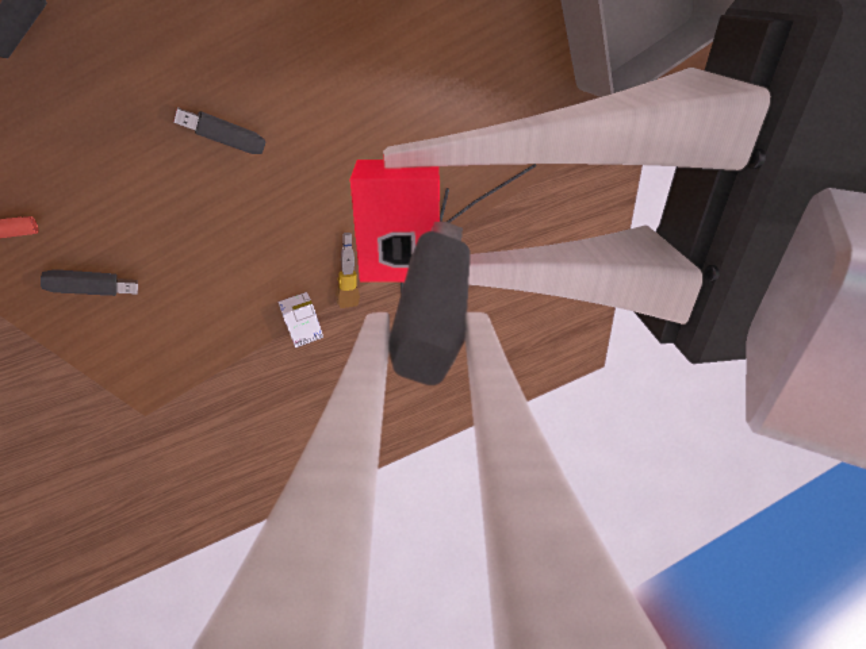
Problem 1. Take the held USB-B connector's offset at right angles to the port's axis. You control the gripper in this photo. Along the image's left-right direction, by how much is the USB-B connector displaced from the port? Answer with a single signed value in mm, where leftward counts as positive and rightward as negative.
-12.2 mm

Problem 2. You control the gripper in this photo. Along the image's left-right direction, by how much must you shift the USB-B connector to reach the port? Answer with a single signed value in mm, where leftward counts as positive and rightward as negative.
+12.2 mm

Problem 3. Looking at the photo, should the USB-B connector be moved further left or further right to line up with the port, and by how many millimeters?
Further left, 12.2 mm

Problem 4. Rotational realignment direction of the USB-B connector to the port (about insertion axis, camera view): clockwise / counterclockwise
counterclockwise

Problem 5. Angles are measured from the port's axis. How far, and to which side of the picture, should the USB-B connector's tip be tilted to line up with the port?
6° to the left

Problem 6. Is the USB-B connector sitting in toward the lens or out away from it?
in
